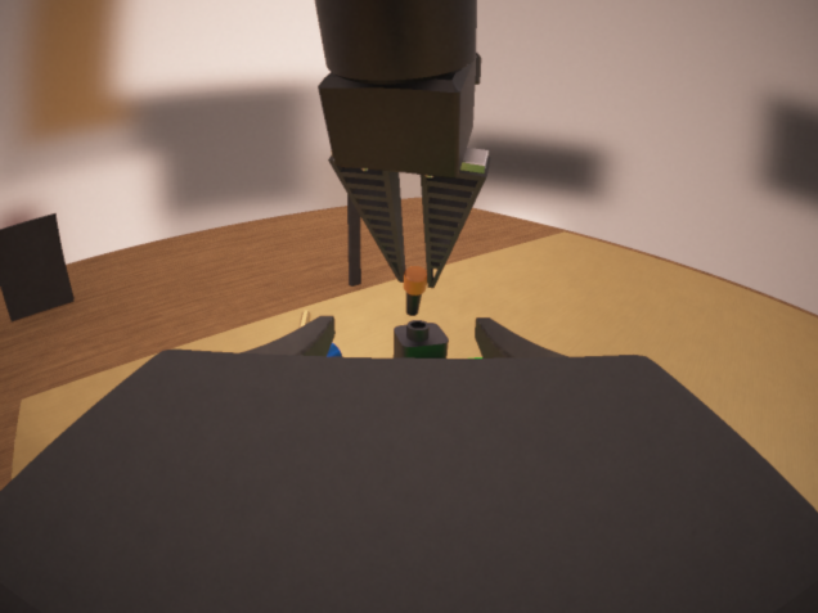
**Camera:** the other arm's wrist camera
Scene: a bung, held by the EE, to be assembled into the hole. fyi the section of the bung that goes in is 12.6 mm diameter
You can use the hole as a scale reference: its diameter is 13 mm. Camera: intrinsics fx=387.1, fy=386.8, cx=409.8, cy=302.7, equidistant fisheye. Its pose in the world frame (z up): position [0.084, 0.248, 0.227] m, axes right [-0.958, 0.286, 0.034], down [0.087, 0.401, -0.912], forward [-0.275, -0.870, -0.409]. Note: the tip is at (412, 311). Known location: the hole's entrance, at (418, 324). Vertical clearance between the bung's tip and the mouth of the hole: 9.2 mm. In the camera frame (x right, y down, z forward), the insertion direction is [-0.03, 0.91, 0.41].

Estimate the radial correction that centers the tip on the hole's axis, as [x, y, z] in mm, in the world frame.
[-3.3, 7.3, 0.0]

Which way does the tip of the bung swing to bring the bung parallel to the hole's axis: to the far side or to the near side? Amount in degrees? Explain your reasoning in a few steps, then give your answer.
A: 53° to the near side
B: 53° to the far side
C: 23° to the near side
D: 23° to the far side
If it were straight, the bung would be seen about 65° from end-on
It's seen about 42° from end-on
Its rear end leans 65 - 42 = 23° to the near side, so its tip points to the far side
Final answer: C

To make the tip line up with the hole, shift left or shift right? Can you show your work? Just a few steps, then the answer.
Tip at (412, 311), hole at (418, 324)
Gap along the axis ≈ 9.2 mm
Pushed straight in, it lands at (411, 321)
Its miss has a component of 6.6 px left
Scale that way ≈ 1.22 px/mm
Offset = 6.6 / 1.22 = 5.4 mm
Final answer: Right

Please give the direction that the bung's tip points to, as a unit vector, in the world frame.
[-0.08, -0.39, -0.92]

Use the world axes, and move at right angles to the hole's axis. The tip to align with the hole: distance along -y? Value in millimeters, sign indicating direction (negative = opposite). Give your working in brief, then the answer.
Move right ≈ 5.4 mm, along [-0.95, 0.32, 0.00]
Move to the far side ≈ -5.9 mm, along [-0.32, -0.95, 0.00]
y: 5.4 × 0.32 + -5.9 × -0.95 = 7.3 mm
Final answer: -7.3

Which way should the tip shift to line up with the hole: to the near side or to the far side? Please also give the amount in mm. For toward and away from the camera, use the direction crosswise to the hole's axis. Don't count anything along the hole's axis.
Hard to tell from this view: probably between 10.0 mm to the near side and 0.0 mm. I'd look again from closer, or from another side.

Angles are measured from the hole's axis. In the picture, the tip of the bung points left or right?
left

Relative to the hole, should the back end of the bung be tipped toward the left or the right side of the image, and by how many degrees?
Toward the left side, 3 degrees
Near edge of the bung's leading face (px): (411, 316)
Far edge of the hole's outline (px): (418, 321)
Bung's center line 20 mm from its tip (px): (413, 294)
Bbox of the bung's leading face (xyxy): [405, 306, 418, 316]
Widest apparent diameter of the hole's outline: 16 px
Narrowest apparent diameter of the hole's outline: 7 px
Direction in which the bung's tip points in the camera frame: [-0.07, 0.67, 0.73]
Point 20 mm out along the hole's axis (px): (419, 302)
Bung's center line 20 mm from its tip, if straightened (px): (413, 288)
